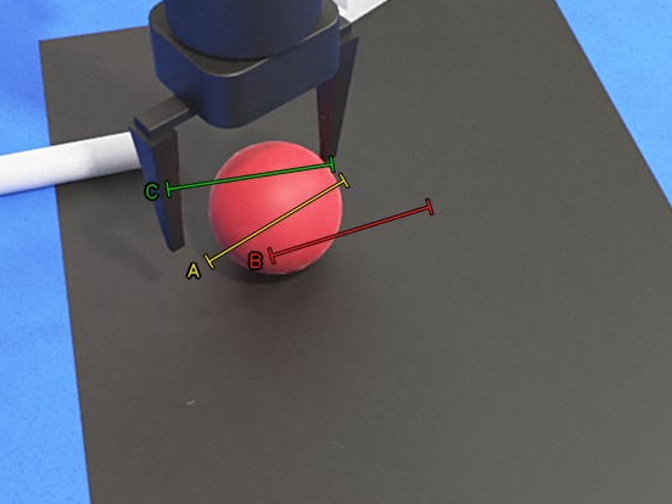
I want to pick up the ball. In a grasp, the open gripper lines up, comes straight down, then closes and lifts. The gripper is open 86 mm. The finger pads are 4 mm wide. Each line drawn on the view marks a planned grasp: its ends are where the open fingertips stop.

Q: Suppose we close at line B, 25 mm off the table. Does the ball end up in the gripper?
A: No.
